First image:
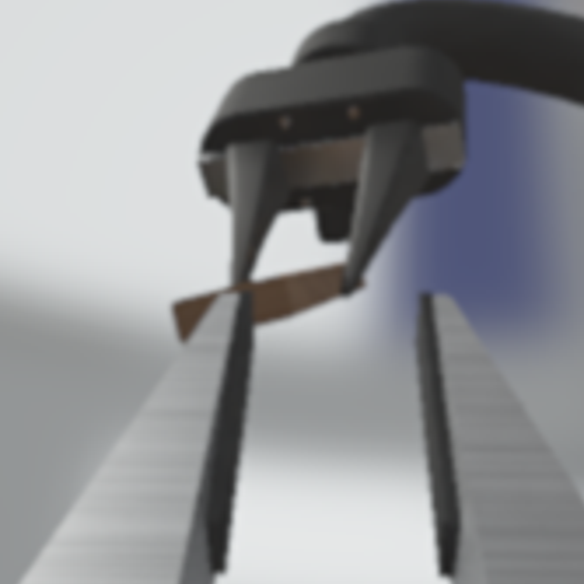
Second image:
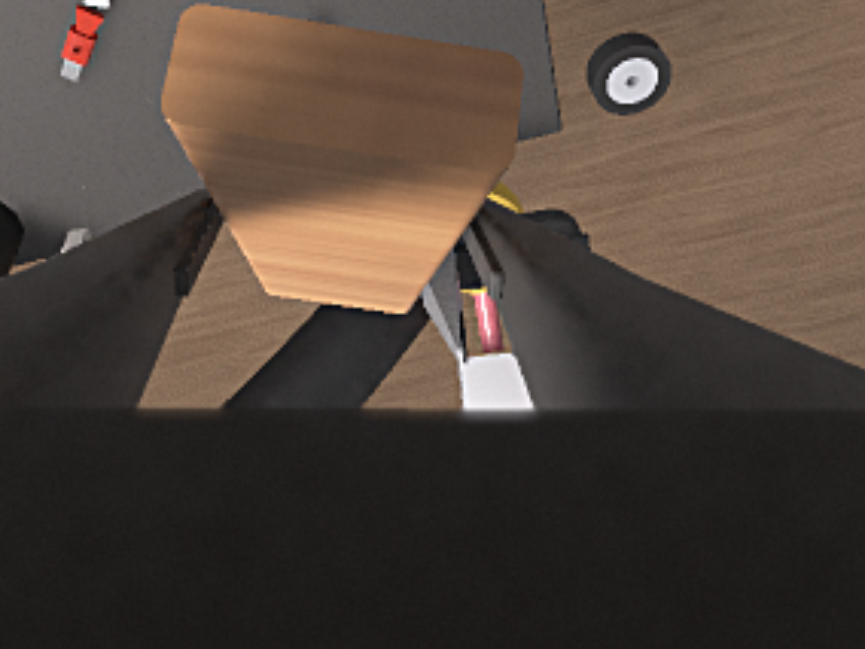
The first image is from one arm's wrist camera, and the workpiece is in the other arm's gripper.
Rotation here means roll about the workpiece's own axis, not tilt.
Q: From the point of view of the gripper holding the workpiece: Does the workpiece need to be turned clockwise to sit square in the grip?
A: No
